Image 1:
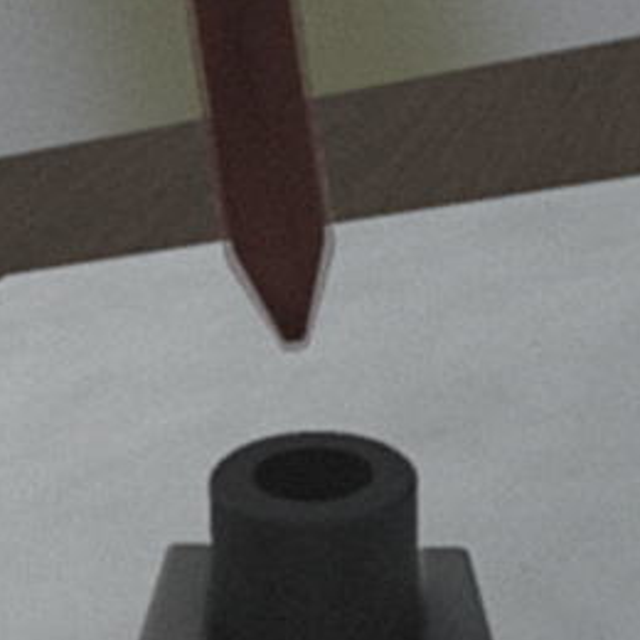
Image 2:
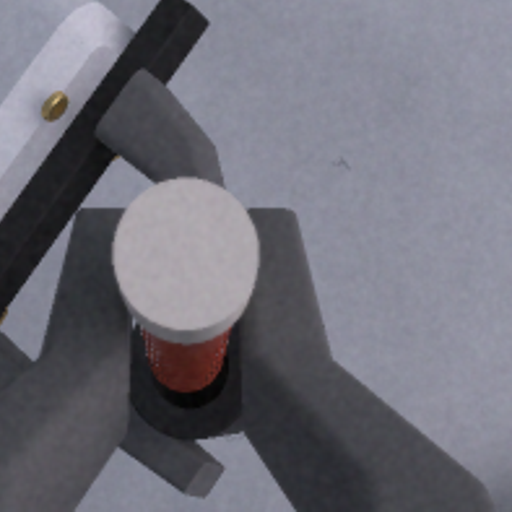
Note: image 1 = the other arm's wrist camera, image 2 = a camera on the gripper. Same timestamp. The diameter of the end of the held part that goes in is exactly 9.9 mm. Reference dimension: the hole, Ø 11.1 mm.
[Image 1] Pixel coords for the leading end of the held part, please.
(295, 347)

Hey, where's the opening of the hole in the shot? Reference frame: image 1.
(313, 473)

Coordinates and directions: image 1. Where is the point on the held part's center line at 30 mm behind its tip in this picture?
(244, 17)

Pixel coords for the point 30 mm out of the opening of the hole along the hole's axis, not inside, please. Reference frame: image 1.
(308, 153)

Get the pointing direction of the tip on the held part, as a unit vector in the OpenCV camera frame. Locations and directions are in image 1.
[0.14, 0.98, 0.13]

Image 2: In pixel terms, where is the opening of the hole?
(189, 365)

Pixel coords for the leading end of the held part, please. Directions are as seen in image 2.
(185, 356)

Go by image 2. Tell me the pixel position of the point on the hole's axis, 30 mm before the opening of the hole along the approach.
(155, 361)

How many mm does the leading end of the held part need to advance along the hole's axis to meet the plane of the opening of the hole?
12.0 mm

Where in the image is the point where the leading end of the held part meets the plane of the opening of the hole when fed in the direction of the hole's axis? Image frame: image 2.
(197, 359)

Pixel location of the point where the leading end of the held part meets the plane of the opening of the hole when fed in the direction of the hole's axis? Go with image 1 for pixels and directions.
(297, 471)

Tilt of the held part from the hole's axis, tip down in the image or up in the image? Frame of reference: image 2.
Down

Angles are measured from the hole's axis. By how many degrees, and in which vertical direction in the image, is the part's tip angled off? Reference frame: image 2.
3° down

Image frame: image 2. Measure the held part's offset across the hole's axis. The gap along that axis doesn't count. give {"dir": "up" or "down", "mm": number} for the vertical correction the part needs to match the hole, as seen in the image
{"dir": "down", "mm": 0.9}

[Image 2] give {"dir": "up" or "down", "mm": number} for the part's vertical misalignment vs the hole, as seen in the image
{"dir": "up", "mm": 0.9}
